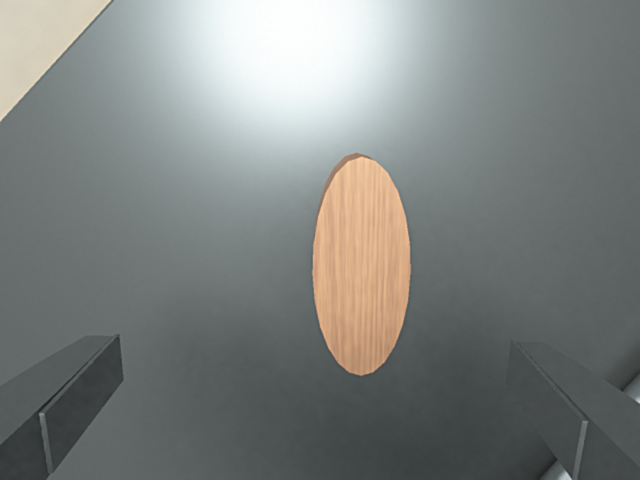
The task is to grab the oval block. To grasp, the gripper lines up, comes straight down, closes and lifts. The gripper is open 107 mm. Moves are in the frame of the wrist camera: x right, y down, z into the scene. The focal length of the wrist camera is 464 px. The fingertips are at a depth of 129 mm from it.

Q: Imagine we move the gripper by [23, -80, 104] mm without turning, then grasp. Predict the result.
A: It slips out as the fingers close.

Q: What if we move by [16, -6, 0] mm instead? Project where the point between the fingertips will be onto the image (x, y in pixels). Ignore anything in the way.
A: [372, 336]

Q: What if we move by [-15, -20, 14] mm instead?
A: [266, 281]

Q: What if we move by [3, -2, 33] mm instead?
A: [324, 329]
